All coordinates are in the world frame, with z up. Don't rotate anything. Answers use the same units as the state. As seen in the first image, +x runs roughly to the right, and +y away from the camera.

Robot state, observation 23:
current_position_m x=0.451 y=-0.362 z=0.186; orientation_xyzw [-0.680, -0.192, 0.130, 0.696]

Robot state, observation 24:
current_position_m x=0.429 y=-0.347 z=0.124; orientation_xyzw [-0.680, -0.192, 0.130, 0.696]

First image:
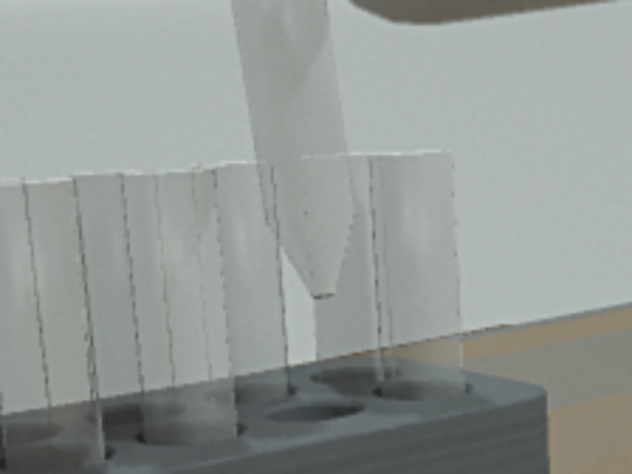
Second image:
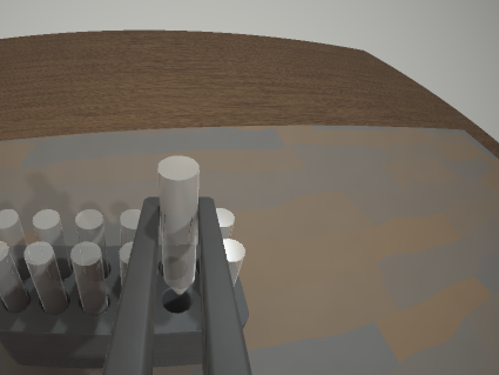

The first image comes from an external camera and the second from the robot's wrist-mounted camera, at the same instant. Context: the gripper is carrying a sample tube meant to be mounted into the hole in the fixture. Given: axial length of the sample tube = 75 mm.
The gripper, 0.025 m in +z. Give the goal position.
x=0.429 y=-0.347 z=0.149
